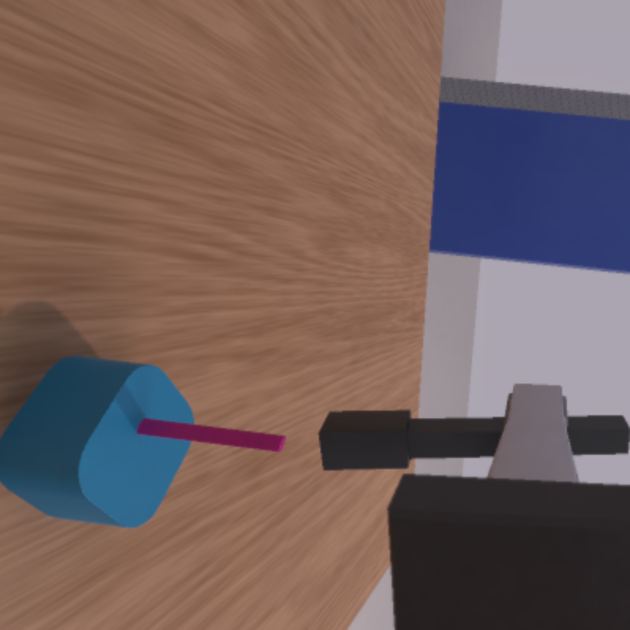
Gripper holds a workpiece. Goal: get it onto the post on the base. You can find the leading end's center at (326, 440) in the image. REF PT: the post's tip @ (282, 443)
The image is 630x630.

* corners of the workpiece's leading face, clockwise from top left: (329, 410), (333, 447), (322, 471), (317, 432)
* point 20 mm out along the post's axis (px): (354, 453)
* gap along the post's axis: 9.2 mm
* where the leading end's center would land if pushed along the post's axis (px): (294, 436)
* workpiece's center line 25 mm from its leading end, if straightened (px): (414, 451)
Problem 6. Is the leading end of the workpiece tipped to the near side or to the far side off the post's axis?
near side
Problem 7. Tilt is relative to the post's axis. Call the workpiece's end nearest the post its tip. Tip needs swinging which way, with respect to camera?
Away from the camera.
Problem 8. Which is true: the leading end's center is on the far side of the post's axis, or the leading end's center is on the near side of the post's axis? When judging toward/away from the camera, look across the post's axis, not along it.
far side
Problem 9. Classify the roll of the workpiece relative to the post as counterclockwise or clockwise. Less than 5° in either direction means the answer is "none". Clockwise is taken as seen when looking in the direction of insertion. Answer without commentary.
clockwise
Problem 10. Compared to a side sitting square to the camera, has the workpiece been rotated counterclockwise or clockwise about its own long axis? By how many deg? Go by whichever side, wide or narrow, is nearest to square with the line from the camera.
26° counterclockwise
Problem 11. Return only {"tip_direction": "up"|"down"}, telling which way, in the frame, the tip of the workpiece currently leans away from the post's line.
{"tip_direction": "down"}
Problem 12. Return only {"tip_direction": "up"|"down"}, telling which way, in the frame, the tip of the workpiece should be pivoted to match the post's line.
{"tip_direction": "up"}
